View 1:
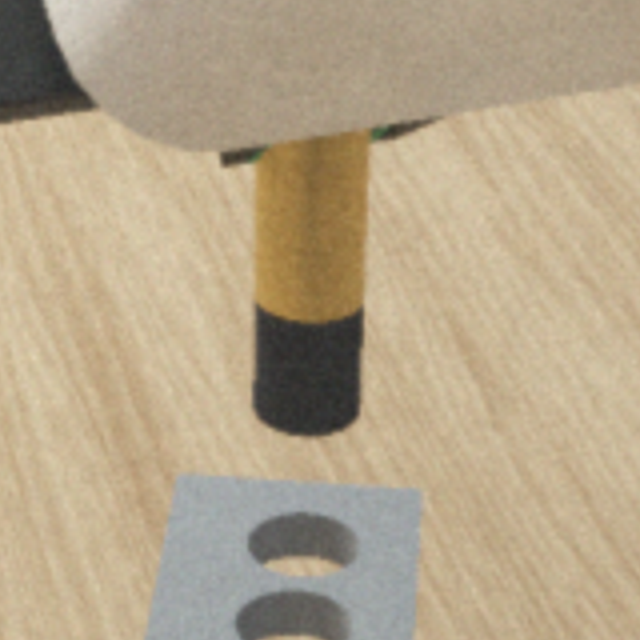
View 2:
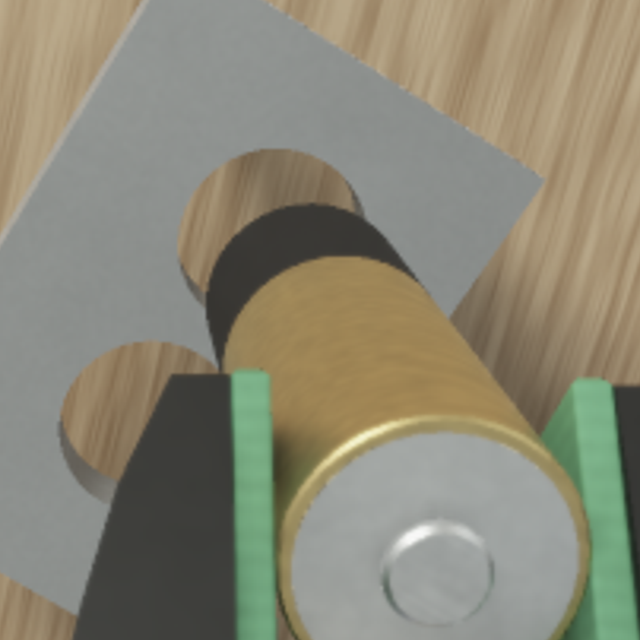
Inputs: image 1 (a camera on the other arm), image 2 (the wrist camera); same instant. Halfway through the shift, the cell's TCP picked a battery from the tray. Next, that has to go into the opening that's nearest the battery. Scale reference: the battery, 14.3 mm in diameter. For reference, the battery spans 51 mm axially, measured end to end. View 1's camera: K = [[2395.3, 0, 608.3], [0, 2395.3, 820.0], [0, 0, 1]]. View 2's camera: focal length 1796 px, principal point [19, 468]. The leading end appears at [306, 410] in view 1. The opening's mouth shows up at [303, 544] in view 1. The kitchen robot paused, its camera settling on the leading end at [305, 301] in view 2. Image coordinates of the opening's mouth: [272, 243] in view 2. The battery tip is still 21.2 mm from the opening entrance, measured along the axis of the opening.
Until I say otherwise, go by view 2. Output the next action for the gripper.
It's lined up and straight, so guide it straight in.
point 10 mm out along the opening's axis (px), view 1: [304, 483]
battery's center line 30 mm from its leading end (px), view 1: [310, 203]
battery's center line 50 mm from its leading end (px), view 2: [434, 567]
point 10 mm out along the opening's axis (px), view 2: [285, 270]
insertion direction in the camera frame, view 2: [0.04, -0.33, 0.94]
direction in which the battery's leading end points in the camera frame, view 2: [0.03, -0.33, 0.94]
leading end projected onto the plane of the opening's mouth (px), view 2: [275, 239]
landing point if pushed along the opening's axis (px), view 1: [304, 542]
